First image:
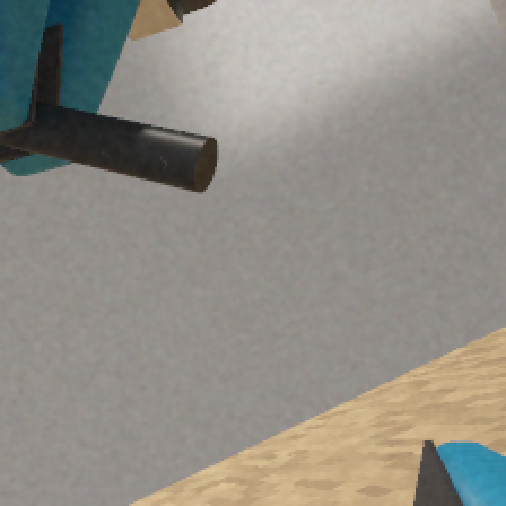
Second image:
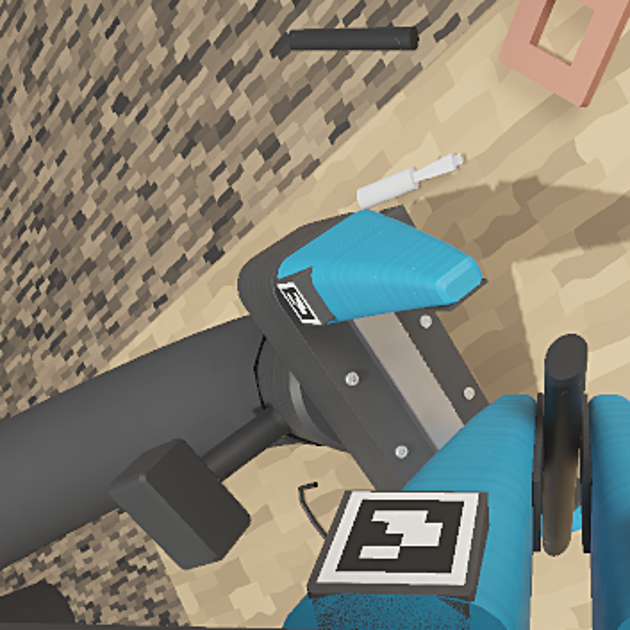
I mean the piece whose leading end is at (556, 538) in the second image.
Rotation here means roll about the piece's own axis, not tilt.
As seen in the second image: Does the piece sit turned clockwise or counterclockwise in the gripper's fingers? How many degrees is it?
Clockwise, 20°
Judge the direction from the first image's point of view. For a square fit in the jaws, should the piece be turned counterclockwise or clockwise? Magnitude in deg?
Clockwise, 20°
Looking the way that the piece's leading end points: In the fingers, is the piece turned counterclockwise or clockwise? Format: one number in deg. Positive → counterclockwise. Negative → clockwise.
-20
